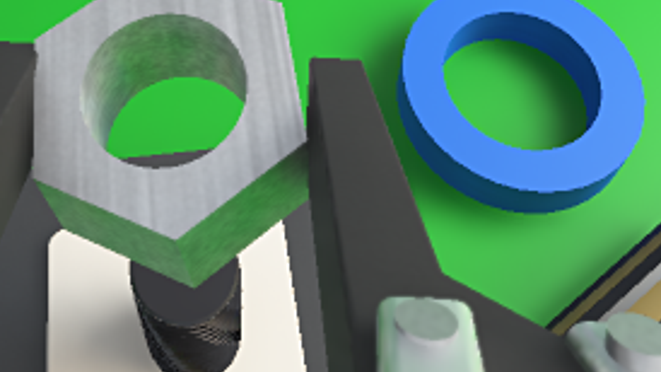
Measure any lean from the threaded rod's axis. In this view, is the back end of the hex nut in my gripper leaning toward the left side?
Yes

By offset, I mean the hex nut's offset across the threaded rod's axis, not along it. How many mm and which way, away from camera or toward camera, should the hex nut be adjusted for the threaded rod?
1.1 mm away from the camera.

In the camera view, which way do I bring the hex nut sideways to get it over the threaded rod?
To the left

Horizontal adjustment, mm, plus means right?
-2.1 mm

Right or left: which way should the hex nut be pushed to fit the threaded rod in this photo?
It should be pushed to the left.
